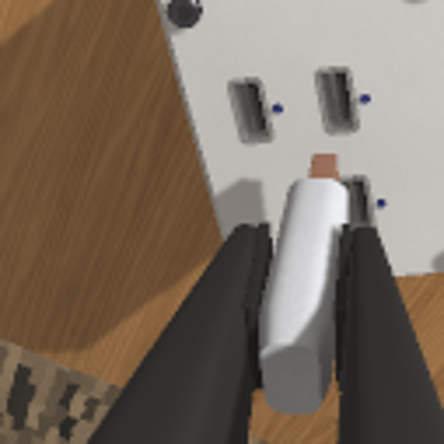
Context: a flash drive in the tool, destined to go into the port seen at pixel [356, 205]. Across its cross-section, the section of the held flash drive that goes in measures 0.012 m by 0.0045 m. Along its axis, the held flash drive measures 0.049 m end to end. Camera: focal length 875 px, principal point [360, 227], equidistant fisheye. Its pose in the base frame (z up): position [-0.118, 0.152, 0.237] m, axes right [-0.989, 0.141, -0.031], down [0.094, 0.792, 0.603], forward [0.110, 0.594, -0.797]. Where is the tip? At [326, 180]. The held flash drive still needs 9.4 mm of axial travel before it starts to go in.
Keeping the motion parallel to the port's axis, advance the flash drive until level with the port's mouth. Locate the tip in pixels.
[329, 153]
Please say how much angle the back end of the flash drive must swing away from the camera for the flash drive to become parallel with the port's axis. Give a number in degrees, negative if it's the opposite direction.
-1
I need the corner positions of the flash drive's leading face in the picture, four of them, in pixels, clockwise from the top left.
[313, 152], [338, 153], [339, 207], [315, 206]
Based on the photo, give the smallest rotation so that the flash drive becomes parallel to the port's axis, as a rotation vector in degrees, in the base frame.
[1, -2, 0]
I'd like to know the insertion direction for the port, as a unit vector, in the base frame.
[0.00, 0.00, -1.00]
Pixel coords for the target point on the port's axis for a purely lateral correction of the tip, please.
[354, 234]
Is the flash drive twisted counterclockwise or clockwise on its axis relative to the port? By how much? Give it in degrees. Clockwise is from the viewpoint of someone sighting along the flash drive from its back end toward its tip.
Clockwise, 8°
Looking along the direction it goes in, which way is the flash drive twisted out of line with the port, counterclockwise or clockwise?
It's twisted 8° clockwise out of line.
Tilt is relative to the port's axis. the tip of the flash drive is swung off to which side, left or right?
right
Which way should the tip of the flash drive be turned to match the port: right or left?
Left
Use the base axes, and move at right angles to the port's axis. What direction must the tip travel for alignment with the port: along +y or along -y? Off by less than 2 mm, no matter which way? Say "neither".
+y
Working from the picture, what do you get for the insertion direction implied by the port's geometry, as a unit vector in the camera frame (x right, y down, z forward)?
[0.03, -0.60, 0.80]
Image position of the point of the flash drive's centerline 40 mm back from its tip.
[299, 334]
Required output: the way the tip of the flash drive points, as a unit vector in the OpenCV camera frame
[0.07, -0.61, 0.79]
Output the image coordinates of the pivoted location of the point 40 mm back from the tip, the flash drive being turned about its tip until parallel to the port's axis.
[309, 332]
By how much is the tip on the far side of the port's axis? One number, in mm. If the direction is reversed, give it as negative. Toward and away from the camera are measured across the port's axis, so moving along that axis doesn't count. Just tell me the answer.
-12
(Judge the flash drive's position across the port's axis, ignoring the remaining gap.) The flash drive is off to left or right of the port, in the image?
Left
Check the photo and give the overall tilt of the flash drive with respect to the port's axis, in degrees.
2°
